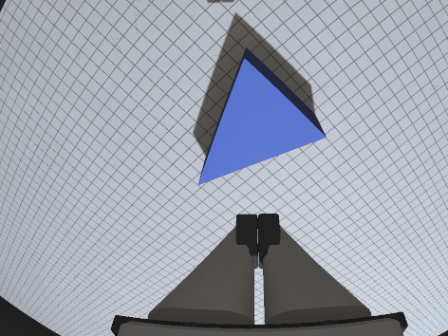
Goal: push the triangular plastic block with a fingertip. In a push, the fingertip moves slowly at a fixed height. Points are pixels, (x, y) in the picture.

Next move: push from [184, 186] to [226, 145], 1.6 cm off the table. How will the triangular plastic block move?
It slides along with almost no turn.
